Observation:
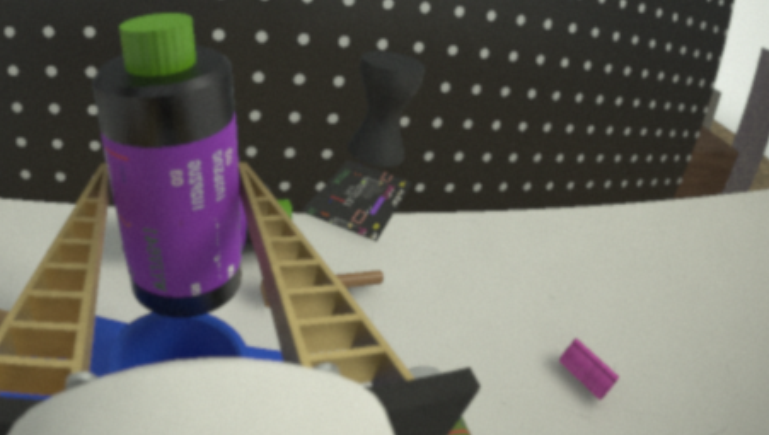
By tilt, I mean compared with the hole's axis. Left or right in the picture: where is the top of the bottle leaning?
Left

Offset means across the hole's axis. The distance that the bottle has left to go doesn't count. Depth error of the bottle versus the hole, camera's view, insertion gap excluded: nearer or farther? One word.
farther

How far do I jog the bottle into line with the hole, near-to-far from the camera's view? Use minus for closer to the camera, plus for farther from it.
-22.1 mm
